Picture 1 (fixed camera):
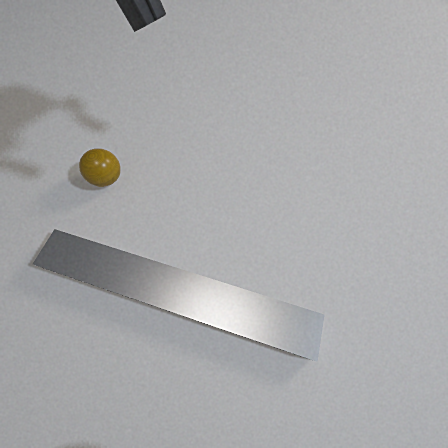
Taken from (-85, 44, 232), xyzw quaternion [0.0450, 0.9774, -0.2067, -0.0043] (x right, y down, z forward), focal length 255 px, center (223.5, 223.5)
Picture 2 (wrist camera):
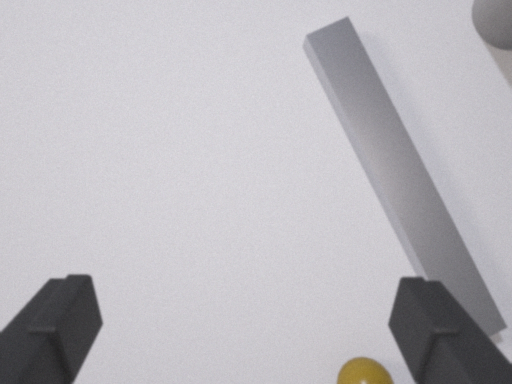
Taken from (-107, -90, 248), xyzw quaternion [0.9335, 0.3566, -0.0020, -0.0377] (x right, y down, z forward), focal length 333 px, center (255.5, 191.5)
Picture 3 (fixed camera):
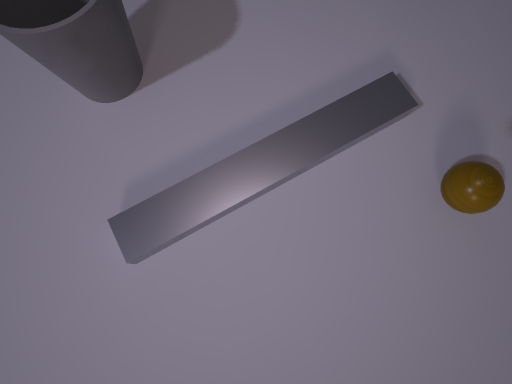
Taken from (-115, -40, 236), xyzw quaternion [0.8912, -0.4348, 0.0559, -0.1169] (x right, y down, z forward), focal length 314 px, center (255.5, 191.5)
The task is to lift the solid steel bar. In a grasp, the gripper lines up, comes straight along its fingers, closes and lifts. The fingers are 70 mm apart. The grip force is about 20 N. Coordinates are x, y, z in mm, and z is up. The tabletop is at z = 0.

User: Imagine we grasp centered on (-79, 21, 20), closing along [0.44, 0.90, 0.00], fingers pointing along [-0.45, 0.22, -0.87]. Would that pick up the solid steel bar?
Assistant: No.
